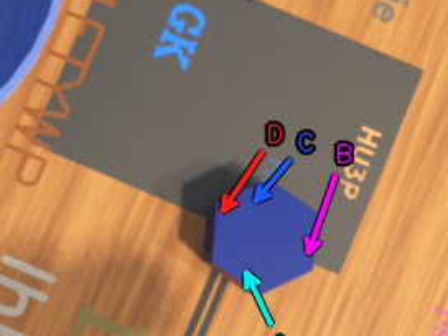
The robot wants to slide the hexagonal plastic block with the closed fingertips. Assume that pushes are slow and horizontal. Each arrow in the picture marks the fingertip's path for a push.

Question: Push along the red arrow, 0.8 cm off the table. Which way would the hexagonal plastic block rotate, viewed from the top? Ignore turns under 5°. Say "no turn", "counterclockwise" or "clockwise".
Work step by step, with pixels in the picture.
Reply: The push goes from [262, 152] to [223, 210].
In the picture, it goes mostly down.
The center of mass is at [258, 237].
The push's line passes left of the center of mass.
Pushing down, left of the center of mass, turns it counterclockwise.
Answer: counterclockwise
